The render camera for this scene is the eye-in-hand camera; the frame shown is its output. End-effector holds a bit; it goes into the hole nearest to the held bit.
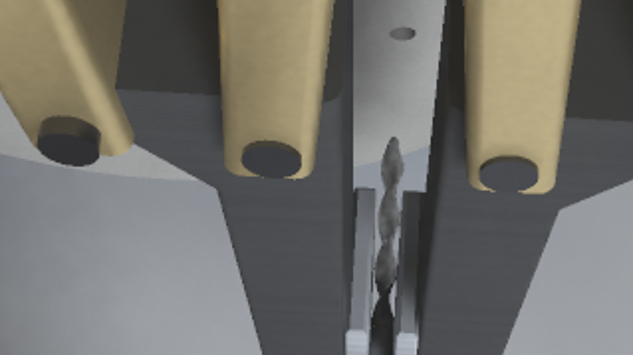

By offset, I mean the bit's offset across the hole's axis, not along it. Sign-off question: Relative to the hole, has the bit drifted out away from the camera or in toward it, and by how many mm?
Out away from the camera, 2.0 mm
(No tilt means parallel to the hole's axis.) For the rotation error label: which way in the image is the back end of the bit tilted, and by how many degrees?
Left, 4°
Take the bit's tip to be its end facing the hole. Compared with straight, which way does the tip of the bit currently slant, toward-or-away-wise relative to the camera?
Away from the camera
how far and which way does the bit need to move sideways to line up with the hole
1.5 mm right
